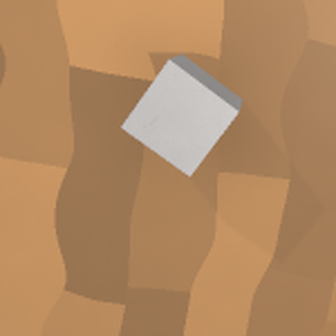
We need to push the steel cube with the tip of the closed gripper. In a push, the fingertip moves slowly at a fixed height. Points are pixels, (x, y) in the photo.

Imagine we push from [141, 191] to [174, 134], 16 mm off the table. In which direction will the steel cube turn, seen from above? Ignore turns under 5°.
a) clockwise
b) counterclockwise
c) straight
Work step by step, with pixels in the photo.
In the photo, it goes mostly up.
The center of mass is at [185, 112].
The push's line passes through the center of mass.
Pushing up, through the center of mass, slides it with almost no turn.
Answer: c
